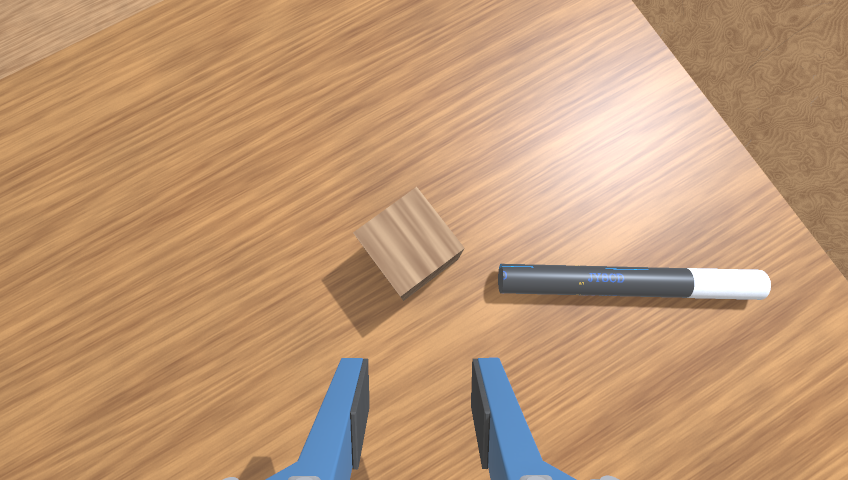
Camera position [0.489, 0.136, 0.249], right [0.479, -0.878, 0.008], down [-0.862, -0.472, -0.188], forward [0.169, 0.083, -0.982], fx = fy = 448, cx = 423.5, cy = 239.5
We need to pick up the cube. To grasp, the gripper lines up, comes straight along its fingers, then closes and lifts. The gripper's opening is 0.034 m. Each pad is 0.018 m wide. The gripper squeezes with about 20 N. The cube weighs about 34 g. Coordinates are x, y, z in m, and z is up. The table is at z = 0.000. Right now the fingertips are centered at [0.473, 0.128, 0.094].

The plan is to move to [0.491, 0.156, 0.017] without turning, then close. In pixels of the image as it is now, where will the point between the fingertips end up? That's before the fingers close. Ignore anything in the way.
[388, 302]

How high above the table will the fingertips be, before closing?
0.017 m

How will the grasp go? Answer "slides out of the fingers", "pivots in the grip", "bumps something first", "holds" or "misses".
slides out of the fingers
